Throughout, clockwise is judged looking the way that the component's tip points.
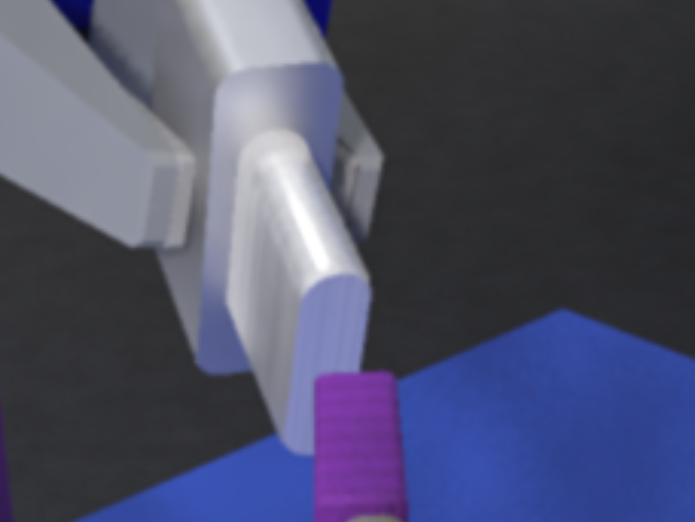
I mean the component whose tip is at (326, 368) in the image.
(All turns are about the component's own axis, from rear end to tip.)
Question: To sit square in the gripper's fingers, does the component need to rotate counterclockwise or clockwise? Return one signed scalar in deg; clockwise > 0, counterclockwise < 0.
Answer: -12
